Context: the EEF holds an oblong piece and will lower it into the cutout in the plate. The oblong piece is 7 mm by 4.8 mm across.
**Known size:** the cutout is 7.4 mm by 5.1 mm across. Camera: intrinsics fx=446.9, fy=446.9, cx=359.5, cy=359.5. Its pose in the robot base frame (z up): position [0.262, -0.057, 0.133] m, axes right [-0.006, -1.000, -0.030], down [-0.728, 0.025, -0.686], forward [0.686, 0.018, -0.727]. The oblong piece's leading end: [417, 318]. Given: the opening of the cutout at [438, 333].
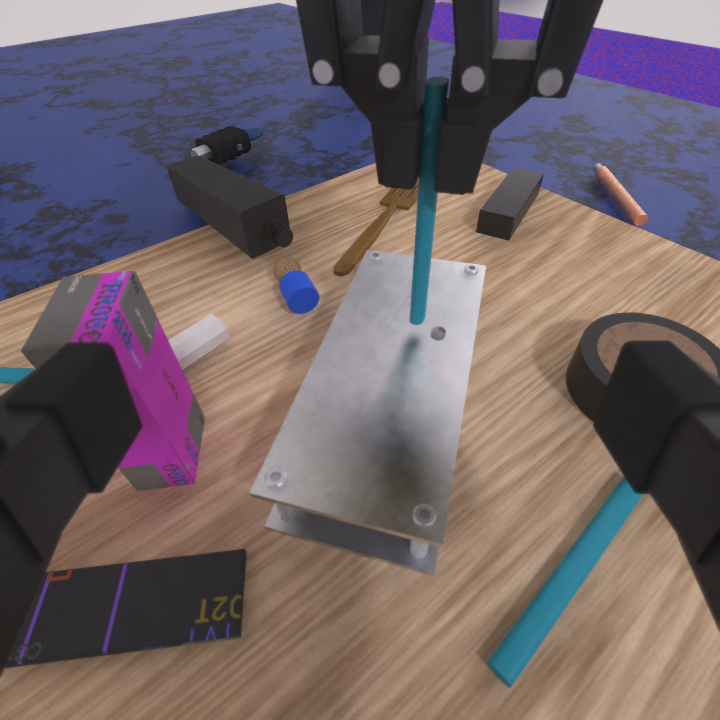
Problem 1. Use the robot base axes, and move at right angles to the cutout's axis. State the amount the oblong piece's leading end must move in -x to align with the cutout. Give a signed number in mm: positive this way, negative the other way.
+2
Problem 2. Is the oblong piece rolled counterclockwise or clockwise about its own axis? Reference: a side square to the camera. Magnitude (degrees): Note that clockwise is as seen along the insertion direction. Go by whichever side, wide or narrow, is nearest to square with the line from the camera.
Clockwise, 15°
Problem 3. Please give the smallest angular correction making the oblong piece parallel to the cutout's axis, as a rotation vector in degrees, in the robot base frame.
[0, 0, 0]
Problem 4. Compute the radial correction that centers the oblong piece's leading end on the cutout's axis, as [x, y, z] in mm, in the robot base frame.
[-1.6, -7.6, 0.0]
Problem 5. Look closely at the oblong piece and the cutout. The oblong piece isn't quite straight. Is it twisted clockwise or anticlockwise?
clockwise
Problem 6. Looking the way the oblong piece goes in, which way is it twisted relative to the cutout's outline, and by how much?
Clockwise, 7°
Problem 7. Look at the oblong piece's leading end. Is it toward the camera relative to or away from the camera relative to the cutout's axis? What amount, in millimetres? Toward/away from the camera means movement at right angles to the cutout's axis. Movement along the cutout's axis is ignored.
0 mm
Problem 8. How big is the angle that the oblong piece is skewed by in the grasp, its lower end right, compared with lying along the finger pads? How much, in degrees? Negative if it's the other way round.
0
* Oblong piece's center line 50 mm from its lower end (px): [429, 177]
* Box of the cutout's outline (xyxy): [430, 326, 445, 340]
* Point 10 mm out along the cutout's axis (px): [441, 311]
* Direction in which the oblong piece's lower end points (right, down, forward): [0.03, 0.69, 0.73]
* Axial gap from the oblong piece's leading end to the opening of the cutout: 6 mm
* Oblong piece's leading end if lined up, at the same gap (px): [439, 321]
